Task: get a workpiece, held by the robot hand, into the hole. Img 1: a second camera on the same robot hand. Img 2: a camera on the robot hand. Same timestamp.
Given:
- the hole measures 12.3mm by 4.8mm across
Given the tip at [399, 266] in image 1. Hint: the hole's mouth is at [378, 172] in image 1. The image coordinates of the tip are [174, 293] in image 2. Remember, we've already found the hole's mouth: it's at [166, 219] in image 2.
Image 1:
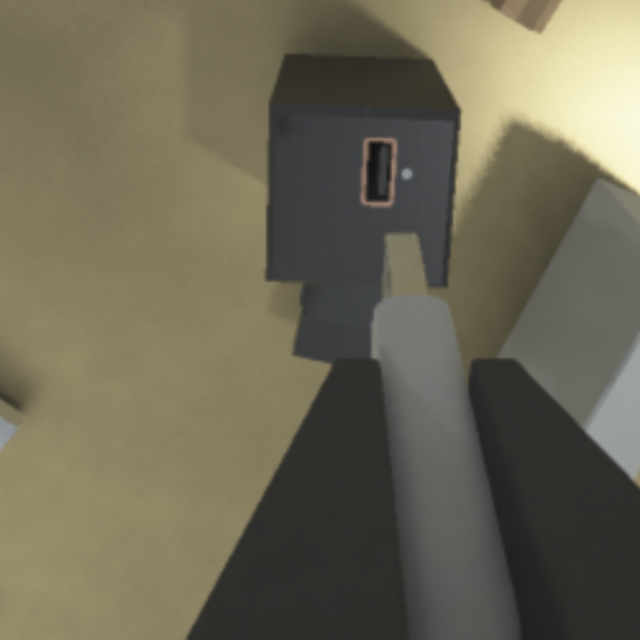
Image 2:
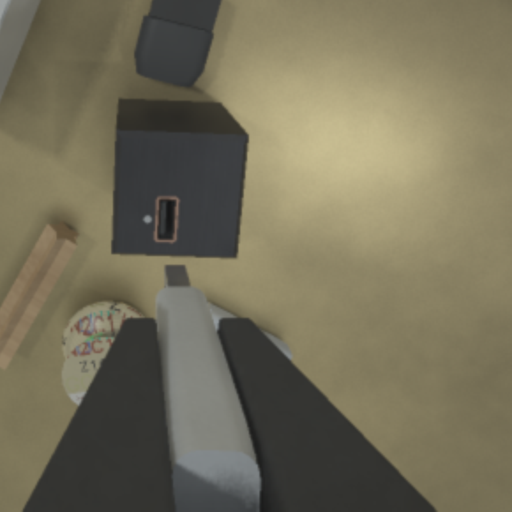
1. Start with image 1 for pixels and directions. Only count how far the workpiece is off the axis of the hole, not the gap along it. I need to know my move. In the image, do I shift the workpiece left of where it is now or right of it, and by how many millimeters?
Left of it, 1 mm
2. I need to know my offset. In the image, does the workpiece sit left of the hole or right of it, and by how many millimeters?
Right of it, 1 mm
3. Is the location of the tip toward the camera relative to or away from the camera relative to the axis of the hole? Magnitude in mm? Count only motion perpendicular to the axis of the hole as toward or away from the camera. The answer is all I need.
0 mm
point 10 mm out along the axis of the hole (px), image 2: [169, 238]
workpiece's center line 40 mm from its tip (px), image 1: [449, 605]
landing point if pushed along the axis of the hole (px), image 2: [163, 219]
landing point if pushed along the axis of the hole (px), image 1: [383, 172]
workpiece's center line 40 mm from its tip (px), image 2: [203, 447]
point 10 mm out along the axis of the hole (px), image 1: [382, 196]
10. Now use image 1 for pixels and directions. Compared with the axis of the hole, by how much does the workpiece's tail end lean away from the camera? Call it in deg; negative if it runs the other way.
11
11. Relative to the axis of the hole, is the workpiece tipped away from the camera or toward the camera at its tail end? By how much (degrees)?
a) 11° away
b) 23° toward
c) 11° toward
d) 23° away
a
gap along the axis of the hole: 32 mm
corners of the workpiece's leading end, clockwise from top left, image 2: [164, 264], [185, 264], [185, 321], [163, 321]
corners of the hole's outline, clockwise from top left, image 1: [367, 140], [393, 141], [389, 202], [364, 201]
